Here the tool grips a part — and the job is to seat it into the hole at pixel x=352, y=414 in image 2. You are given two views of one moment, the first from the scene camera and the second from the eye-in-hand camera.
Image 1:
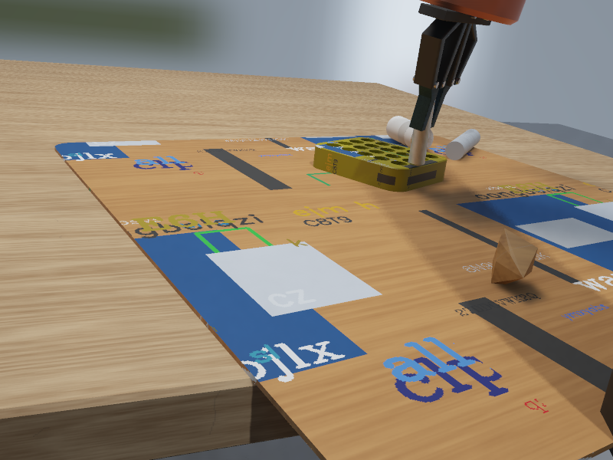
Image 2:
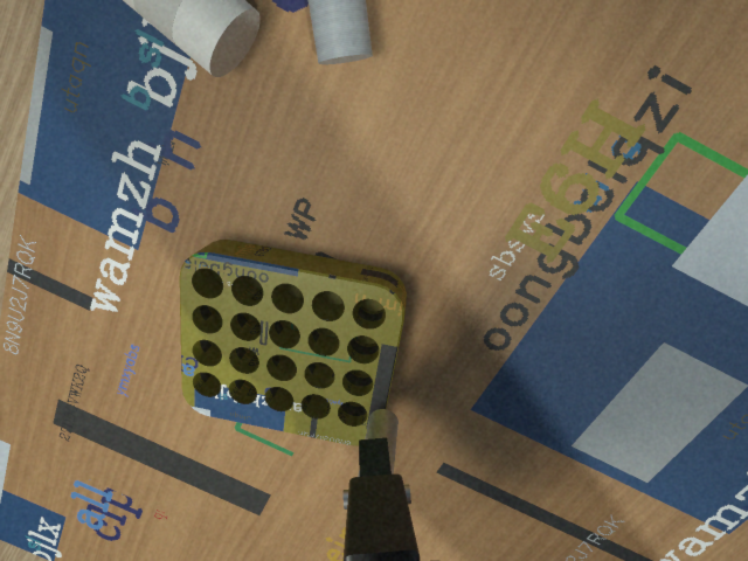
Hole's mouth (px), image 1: [399, 163]
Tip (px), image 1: [416, 164]
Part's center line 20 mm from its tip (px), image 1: [420, 137]
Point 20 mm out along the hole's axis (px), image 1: [403, 136]
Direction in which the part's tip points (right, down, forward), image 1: [-0.10, 0.94, 0.33]
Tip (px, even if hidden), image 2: [383, 419]
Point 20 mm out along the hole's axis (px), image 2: [343, 449]
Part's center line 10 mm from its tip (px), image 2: [381, 436]
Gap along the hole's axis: 2.0 mm
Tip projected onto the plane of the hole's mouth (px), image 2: [384, 416]
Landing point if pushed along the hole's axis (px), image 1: [415, 166]
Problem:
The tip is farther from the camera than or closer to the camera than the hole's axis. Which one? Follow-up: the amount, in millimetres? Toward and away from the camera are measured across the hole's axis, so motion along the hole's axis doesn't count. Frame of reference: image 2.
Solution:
Closer, 2.3 mm
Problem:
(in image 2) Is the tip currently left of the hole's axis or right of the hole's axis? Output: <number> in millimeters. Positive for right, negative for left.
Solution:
12.9
